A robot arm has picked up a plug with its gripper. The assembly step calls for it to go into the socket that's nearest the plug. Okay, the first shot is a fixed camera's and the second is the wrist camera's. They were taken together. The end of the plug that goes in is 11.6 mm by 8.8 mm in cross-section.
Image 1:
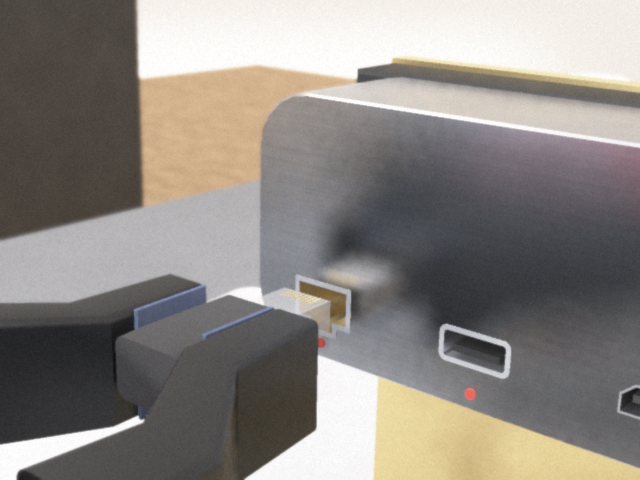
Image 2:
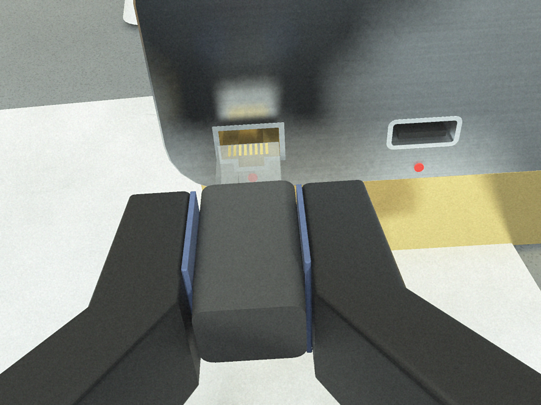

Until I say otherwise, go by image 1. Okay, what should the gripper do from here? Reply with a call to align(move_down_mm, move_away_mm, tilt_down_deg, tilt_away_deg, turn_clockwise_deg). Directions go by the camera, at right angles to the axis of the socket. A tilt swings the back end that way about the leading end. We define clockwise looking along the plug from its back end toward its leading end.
align(0.0, -0.1, 0, 0, 0)
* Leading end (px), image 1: (307, 309)
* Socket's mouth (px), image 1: (322, 303)
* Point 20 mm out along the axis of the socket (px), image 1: (254, 332)
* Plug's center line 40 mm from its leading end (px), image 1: (154, 374)
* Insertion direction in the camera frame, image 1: [0.63, -0.22, 0.74]
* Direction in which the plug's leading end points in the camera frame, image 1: [0.63, -0.22, 0.74]
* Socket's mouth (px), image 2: (249, 143)
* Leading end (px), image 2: (249, 157)
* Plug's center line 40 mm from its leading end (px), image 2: (251, 325)
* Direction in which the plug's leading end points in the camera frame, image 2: [-0.03, -0.65, 0.76]
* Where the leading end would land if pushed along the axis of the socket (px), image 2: (249, 143)
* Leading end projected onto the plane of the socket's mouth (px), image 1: (322, 303)
